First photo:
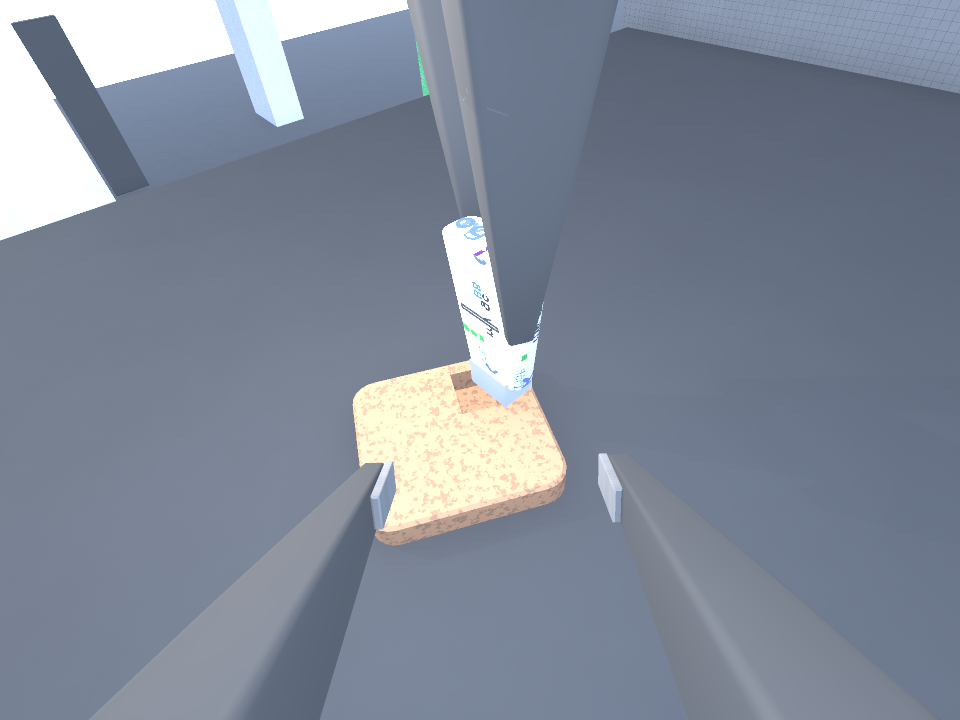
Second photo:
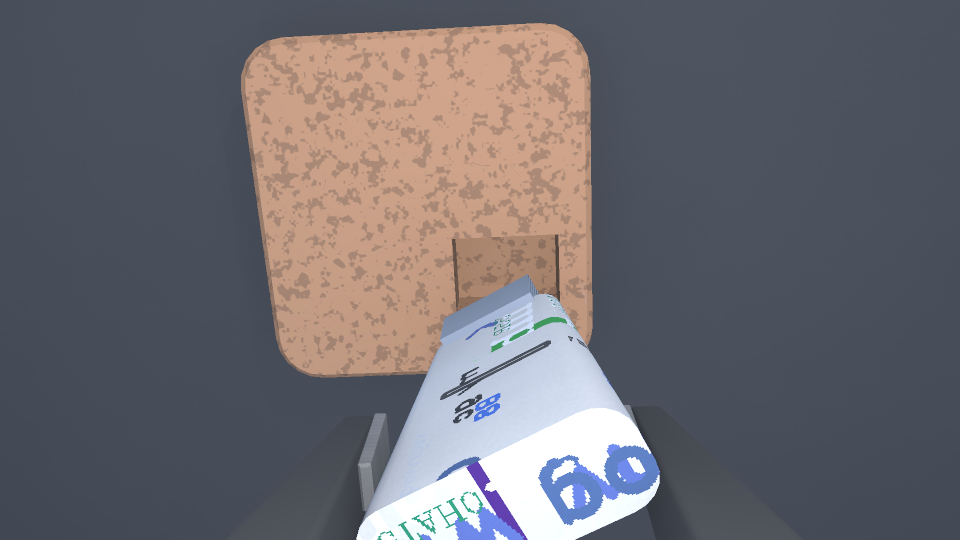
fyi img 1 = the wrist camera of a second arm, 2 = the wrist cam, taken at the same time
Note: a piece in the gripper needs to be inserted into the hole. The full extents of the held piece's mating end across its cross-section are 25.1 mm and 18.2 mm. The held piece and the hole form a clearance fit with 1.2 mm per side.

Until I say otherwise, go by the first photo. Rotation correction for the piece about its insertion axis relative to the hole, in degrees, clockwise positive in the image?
+27
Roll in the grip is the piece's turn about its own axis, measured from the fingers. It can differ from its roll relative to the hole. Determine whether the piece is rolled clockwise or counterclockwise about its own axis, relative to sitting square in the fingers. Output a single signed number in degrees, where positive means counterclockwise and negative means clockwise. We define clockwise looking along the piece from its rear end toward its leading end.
27
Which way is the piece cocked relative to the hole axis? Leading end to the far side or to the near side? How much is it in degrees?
0°
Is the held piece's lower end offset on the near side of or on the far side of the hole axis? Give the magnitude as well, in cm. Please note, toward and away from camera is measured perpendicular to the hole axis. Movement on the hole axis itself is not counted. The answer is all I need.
0.11 cm to the far side
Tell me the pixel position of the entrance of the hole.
[475, 389]
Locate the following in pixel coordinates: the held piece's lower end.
[501, 385]
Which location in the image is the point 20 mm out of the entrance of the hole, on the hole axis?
[472, 361]
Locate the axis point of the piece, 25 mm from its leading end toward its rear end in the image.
[499, 349]
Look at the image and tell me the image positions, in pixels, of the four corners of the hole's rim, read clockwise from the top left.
[449, 374], [487, 365], [502, 404], [462, 414]
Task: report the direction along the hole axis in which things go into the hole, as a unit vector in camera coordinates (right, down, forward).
[0.07, 0.70, 0.71]
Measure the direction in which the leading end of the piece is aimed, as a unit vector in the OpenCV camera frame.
[0.07, 0.70, 0.71]
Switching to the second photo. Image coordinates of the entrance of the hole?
[506, 274]
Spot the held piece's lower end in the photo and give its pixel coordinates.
[502, 323]
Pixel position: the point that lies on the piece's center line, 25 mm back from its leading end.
[503, 361]
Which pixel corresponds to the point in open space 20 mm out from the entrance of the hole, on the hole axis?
[507, 299]
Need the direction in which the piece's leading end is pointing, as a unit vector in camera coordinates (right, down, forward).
[0.02, -0.29, 0.96]
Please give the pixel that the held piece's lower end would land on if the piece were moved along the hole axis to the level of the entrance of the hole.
[502, 323]
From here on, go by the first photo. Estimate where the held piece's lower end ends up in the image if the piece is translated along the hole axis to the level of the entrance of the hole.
[501, 385]
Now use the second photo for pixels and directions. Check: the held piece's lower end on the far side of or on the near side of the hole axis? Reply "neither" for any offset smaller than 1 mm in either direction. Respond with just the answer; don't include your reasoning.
far side
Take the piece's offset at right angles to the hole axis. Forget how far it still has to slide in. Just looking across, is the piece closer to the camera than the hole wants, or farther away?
farther away
